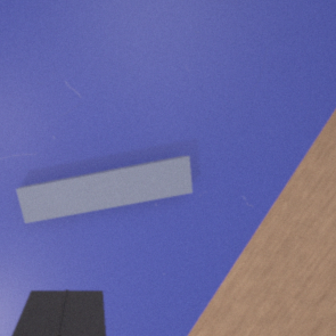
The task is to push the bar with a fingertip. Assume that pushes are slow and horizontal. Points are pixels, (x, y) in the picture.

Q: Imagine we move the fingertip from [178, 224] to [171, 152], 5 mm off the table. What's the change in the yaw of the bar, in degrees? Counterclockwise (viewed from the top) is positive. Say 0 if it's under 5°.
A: 26
